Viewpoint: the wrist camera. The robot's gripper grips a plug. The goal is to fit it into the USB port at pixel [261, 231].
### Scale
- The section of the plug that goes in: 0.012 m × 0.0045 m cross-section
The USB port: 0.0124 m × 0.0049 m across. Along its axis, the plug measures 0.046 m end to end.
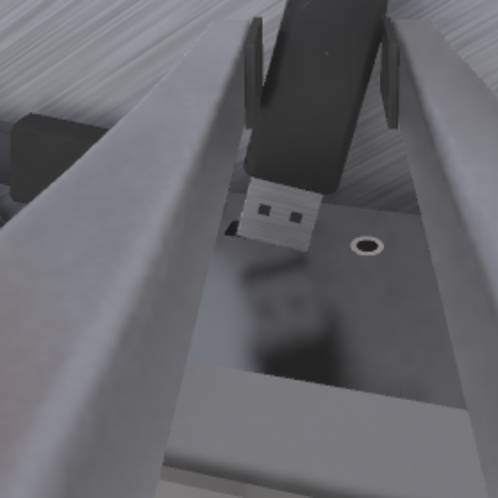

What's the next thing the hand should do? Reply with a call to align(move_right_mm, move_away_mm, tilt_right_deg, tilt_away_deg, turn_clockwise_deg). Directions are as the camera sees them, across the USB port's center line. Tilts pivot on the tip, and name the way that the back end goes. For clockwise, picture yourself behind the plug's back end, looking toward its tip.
align(-1.9, 6.4, -15, 2, 14)

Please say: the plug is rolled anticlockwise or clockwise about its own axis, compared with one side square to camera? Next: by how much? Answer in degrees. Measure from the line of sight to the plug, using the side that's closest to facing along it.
5.1° anticlockwise
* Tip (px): (272, 236)
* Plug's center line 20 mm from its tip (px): (302, 127)
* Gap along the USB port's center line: 2.9 mm
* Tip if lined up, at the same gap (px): (261, 216)
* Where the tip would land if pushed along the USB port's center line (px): (272, 252)
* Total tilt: 14.8°
